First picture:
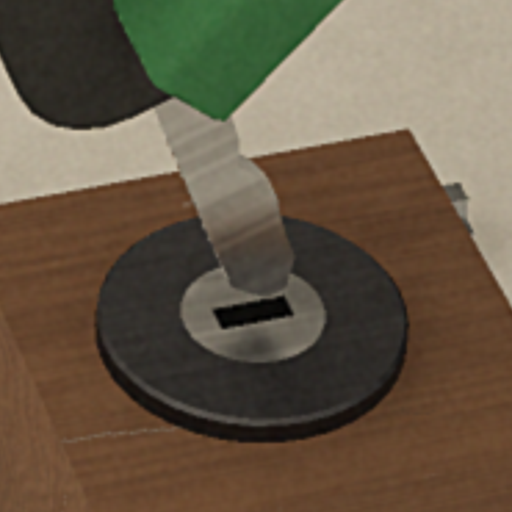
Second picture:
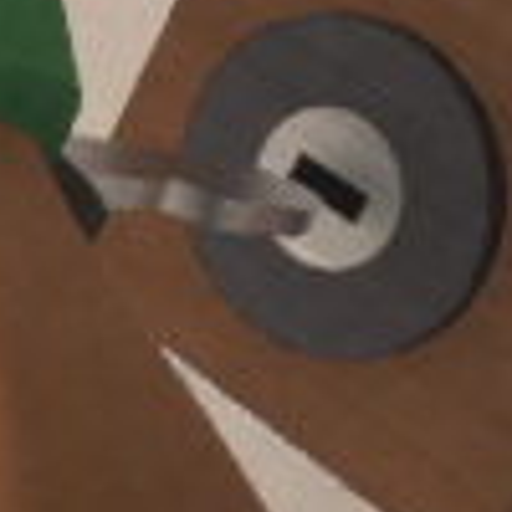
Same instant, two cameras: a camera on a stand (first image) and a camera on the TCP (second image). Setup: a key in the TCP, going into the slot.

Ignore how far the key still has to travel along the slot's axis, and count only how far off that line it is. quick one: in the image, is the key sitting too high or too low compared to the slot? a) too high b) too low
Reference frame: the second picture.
b
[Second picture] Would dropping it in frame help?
No
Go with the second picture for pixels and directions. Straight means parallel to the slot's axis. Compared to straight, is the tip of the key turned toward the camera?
Yes
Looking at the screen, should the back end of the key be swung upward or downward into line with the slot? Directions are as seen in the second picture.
downward
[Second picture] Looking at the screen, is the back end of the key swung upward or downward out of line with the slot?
upward
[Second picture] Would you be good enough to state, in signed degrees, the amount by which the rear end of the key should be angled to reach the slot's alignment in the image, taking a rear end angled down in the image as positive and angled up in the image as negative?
+15°
